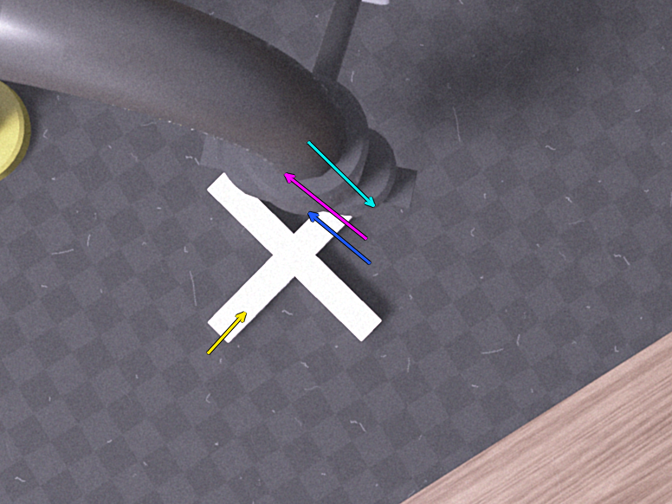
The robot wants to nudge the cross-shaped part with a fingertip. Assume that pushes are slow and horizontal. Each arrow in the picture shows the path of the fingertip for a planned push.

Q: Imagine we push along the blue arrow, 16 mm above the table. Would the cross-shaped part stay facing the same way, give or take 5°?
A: No.
